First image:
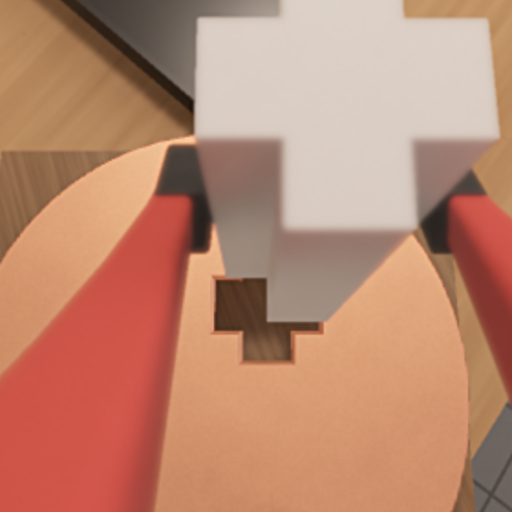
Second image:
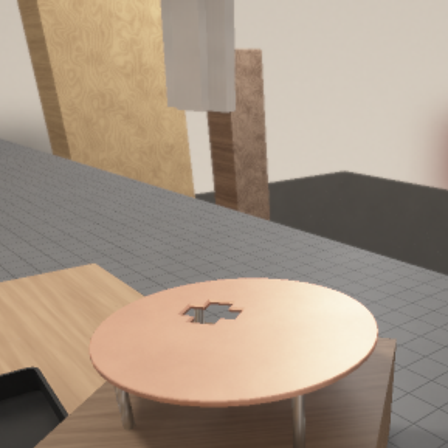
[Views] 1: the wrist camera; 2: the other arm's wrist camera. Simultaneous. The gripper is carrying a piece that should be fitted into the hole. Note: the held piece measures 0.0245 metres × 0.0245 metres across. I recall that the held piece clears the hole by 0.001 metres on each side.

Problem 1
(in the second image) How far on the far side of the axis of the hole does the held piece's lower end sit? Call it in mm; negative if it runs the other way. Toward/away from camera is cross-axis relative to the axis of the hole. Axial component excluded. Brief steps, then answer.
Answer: Tip at [202, 108], hole at [211, 311]
Gap along the axis ≈ 86.3 mm
Pushed straight in, it lands at [222, 308]
Its miss has a component of 2.2 px to the far side
Scale that way ≈ 0.81 px/mm
Offset = 2.2 / 0.81 = 2.7 mm
Answer: 2.7

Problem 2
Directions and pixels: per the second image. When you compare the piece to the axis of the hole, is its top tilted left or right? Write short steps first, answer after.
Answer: Tip at [202, 108]
30 mm back along its center line: [198, 19]
If it were straight, that would be at [193, 19]
The difference has a component of 5.4 px right
At about 2.74 px/mm, that's 5.4 / 2.74 = 2.0 mm
Its top leans asin(2.0 / 30) = 4° that way, so its tip points left
Answer: Right

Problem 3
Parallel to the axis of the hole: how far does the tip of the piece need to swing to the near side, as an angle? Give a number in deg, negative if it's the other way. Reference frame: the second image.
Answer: 1
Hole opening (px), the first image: [266, 304]
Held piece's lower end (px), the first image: [296, 247]
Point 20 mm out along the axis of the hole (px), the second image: [207, 270]
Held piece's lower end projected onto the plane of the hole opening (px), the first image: [284, 319]

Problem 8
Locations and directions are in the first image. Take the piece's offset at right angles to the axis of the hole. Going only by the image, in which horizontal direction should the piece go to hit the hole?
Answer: Leftward

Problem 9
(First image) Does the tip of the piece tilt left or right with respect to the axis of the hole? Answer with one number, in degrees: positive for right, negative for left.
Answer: 0

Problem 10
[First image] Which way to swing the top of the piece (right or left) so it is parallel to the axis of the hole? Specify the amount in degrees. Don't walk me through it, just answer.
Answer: 0°
